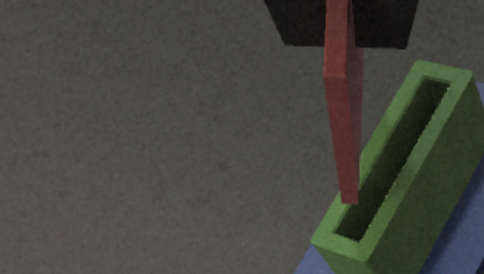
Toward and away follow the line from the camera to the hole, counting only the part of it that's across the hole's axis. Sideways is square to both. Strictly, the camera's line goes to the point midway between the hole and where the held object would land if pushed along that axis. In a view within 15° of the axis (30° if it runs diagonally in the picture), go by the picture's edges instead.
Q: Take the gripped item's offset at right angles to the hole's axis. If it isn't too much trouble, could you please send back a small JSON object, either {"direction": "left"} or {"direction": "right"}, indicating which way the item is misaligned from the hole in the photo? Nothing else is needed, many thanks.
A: {"direction": "left"}

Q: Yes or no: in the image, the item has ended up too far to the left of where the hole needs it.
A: Yes

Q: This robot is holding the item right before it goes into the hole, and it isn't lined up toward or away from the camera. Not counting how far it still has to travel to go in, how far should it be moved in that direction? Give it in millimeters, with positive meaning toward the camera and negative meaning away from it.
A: +3.0 mm

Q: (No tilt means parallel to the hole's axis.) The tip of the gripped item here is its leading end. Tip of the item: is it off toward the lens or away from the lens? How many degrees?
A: Away from the lens, 20°

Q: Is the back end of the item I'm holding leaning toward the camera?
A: Yes.

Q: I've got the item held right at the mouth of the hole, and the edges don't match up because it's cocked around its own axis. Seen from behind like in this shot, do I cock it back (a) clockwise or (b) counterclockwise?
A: a

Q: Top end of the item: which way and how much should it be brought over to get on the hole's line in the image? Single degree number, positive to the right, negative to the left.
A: -11°
